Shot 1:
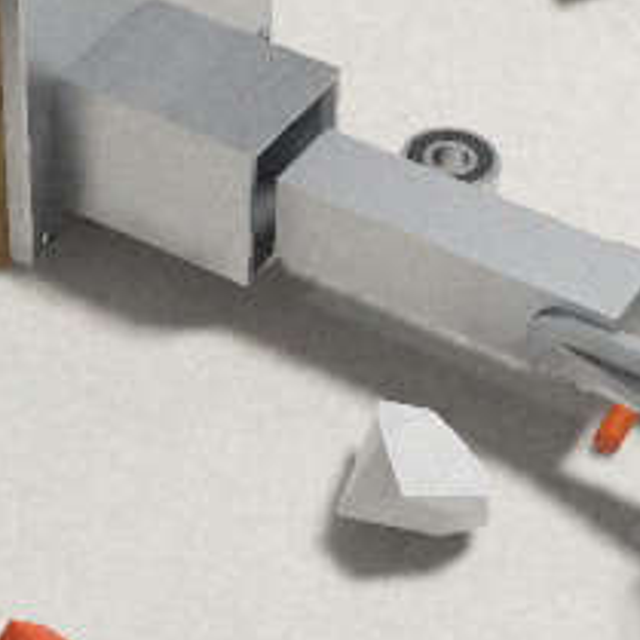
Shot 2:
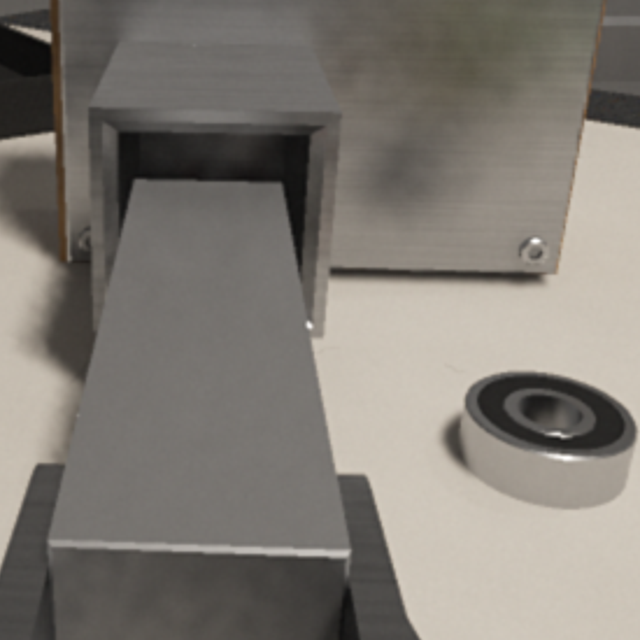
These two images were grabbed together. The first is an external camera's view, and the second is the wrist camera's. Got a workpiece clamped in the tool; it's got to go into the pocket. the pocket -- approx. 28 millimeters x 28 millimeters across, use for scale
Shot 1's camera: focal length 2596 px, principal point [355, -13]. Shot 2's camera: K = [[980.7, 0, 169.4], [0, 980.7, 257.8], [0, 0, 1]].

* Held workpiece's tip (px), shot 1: [300, 190]
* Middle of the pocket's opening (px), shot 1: [294, 177]
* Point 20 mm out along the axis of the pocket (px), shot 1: [375, 210]
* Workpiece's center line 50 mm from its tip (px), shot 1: [506, 276]
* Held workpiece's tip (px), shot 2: [206, 248]
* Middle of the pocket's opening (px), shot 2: [211, 228]
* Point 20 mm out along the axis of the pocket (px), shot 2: [210, 284]
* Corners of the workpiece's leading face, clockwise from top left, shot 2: [134, 178], [281, 182], [274, 314], [135, 310]
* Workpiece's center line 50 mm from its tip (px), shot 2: [201, 438]
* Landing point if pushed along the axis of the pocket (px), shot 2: [206, 243]
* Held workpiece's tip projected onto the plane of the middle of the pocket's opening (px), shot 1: [292, 187]
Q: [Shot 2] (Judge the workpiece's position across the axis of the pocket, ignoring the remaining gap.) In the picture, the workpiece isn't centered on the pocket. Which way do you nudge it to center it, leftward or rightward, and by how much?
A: Rightward, 0.7 mm
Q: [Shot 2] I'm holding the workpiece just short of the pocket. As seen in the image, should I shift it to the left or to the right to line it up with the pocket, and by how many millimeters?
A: To the right, 0.7 mm
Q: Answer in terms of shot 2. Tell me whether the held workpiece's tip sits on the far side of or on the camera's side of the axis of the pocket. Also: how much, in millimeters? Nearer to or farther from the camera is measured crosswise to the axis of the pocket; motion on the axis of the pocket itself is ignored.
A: Far side, 2.4 mm
